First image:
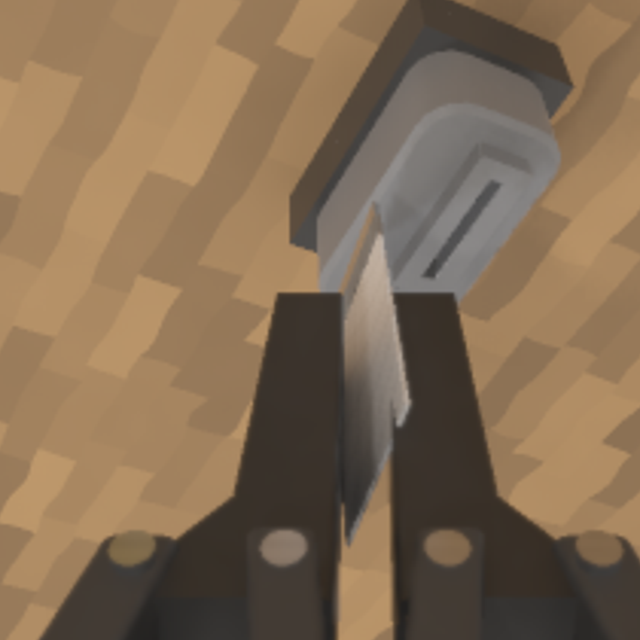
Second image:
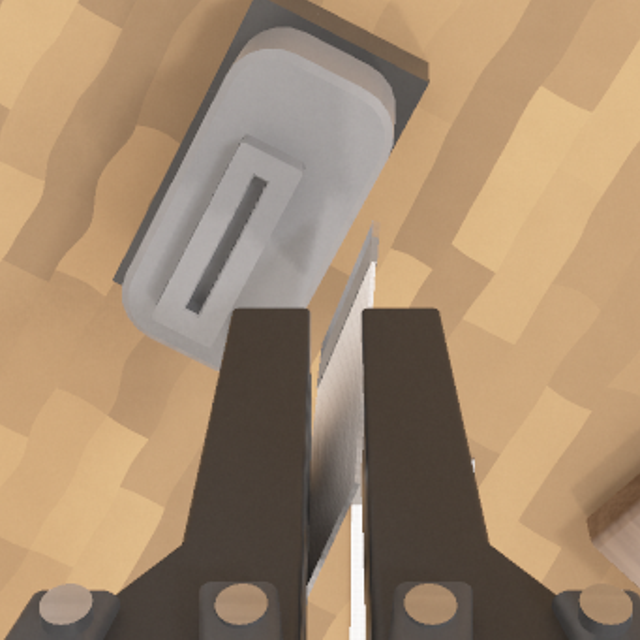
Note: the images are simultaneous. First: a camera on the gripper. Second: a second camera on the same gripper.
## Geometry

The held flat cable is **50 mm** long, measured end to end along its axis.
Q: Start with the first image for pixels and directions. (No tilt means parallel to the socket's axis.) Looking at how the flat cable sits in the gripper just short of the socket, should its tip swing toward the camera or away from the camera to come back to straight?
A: Its tip should swing 12° toward the camera.
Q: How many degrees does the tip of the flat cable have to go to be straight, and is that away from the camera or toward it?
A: 12°, toward the camera
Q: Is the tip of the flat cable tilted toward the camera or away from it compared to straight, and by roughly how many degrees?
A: Away from the camera, 12°
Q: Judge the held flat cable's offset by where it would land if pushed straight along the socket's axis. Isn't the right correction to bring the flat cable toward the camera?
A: No
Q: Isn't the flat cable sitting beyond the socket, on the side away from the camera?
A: No
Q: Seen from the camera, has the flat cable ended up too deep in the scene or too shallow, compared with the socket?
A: Too shallow
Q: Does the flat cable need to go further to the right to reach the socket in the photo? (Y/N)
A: Y
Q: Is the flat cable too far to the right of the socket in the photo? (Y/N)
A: N
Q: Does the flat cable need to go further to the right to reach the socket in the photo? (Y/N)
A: Y
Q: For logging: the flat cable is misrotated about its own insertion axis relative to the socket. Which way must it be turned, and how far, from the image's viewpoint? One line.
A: clockwise 8 degrees
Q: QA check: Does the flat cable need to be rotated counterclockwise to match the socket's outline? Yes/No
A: No
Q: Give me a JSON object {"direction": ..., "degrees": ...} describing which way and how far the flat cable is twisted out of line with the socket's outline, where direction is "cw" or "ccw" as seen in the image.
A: {"direction": "ccw", "degrees": 8}
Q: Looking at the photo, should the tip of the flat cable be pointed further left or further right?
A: It should be pointed further right.
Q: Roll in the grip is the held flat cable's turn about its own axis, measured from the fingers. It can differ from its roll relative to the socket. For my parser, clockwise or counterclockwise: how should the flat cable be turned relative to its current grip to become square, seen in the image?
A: counterclockwise
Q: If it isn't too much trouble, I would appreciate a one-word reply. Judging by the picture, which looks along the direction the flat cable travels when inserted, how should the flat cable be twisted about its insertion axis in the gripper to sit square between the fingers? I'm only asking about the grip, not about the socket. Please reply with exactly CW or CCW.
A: CCW
